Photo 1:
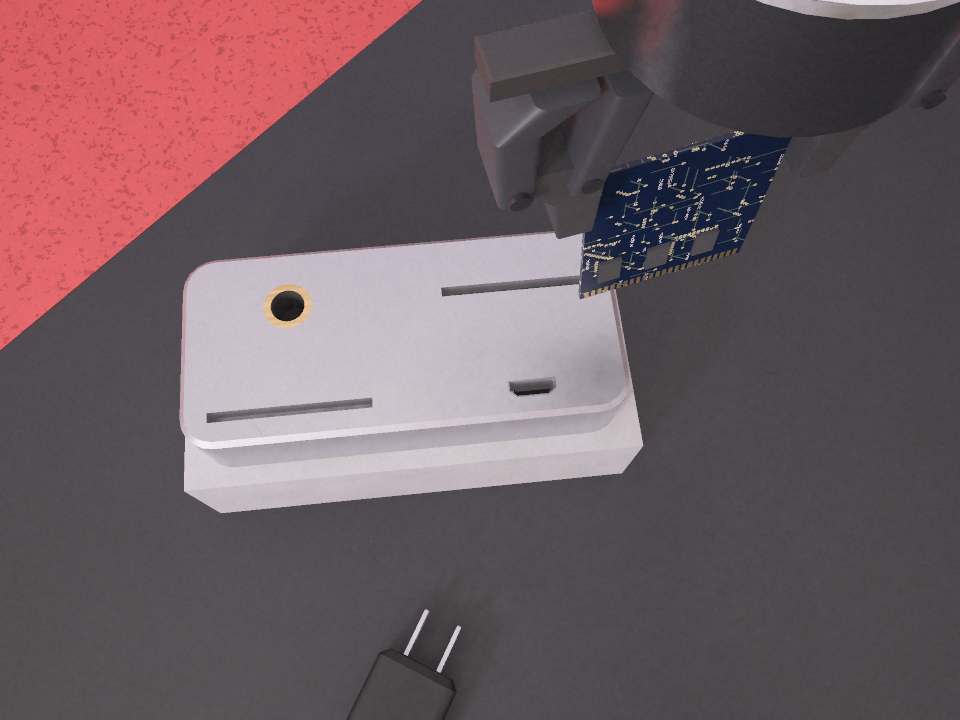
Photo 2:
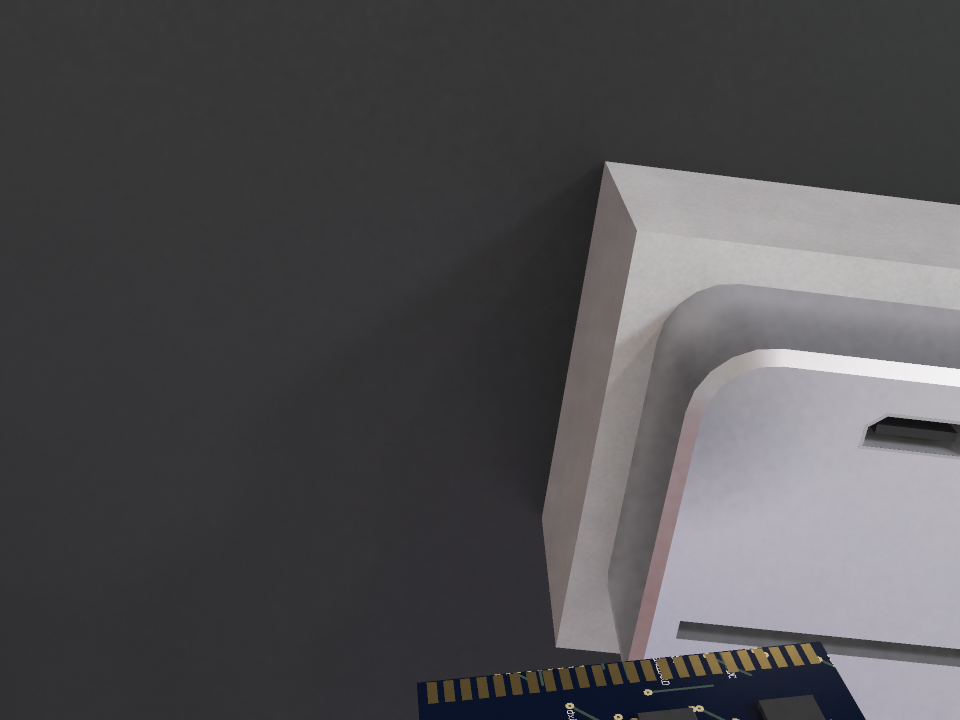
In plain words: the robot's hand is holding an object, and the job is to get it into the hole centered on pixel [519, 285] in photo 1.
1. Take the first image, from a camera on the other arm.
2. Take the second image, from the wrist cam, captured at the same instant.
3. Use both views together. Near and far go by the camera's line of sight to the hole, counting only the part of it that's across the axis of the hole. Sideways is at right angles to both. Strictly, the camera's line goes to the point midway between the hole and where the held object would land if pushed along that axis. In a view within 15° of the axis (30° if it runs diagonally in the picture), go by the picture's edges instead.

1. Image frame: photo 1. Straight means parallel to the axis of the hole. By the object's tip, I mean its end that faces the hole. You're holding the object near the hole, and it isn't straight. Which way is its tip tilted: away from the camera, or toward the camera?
away

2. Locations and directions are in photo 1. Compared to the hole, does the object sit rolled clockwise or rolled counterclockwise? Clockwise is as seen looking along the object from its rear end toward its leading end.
counterclockwise

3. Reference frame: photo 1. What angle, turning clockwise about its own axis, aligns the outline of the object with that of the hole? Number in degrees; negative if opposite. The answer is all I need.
10

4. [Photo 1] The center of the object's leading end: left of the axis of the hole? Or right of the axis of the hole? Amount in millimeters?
41 mm right

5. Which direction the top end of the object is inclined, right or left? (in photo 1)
It is inclined to the left.

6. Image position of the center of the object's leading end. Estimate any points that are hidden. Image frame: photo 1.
(658, 273)

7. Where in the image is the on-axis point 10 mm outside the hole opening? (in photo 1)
(520, 271)

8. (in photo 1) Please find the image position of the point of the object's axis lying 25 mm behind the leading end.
(669, 233)

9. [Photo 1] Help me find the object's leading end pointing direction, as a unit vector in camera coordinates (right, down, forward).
[0.08, 0.34, 0.94]

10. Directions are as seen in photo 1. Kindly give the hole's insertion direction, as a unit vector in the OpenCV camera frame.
[-0.01, 0.35, 0.94]

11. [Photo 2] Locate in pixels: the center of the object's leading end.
(620, 665)

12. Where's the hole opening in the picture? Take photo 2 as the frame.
(847, 646)

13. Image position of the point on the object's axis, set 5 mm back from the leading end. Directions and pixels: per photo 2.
(629, 694)

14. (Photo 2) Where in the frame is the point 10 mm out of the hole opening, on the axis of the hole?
(870, 693)

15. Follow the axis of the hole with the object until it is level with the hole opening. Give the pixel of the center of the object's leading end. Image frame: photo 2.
(599, 553)

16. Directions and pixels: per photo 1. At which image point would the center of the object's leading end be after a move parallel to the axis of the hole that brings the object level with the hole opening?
(642, 306)

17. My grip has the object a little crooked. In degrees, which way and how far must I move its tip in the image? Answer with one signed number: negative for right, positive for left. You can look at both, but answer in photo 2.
-5°

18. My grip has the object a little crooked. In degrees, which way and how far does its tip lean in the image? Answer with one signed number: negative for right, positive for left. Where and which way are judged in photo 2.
5°
